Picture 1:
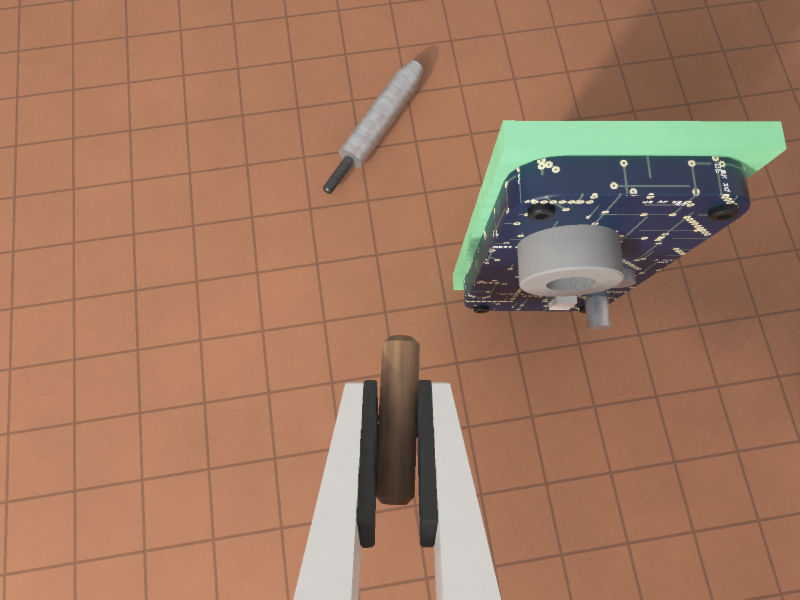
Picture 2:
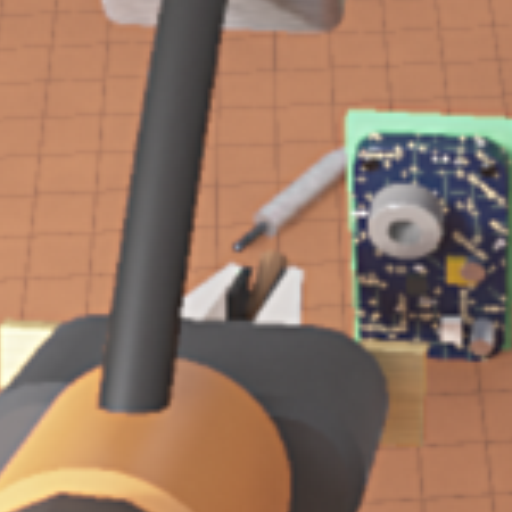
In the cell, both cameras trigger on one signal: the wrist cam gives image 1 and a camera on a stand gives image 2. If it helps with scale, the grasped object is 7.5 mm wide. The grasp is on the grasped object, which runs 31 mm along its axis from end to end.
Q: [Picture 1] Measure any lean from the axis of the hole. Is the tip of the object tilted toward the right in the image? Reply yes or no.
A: yes

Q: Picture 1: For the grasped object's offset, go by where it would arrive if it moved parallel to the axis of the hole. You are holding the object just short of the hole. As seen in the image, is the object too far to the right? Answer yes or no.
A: No
